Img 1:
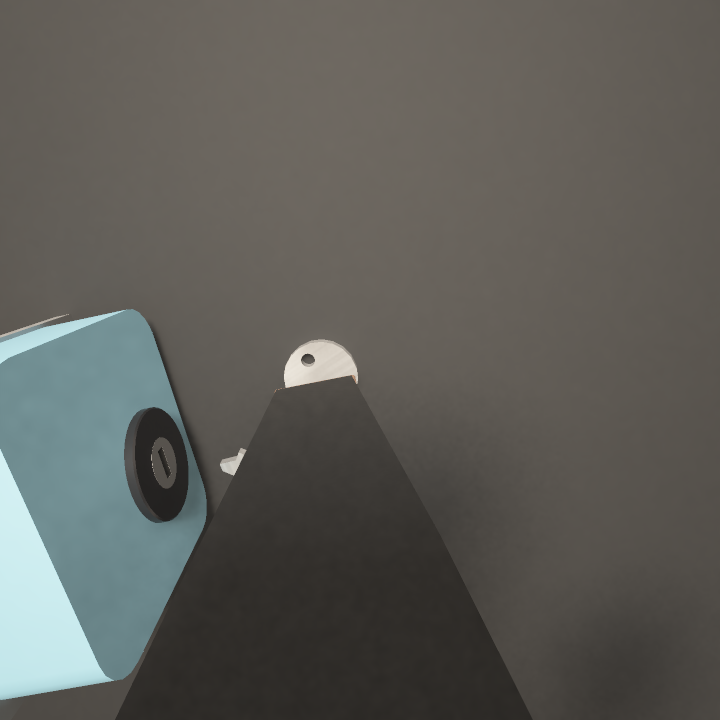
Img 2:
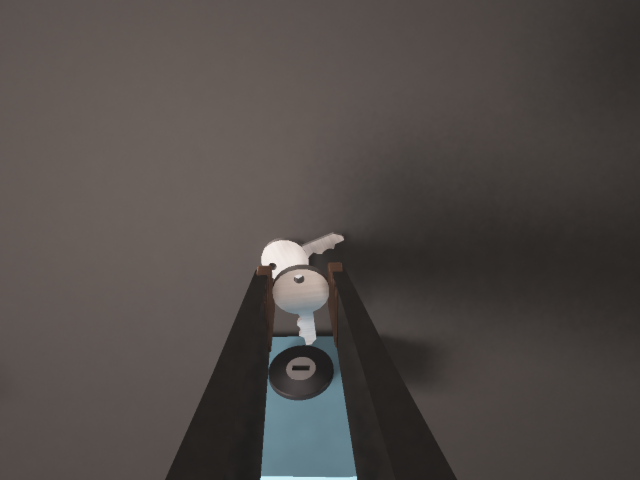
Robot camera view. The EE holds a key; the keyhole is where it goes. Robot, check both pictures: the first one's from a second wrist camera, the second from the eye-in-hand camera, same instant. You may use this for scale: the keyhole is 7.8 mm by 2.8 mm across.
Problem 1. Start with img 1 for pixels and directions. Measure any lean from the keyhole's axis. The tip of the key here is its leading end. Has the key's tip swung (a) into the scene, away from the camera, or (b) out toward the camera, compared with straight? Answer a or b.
a
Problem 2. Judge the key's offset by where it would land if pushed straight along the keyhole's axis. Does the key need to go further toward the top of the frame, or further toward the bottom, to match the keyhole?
Further toward the top
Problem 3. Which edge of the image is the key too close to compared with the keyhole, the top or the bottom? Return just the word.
bottom
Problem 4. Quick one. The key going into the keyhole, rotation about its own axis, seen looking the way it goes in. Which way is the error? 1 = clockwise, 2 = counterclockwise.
2
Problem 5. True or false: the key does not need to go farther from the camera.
True
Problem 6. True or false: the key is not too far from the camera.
False
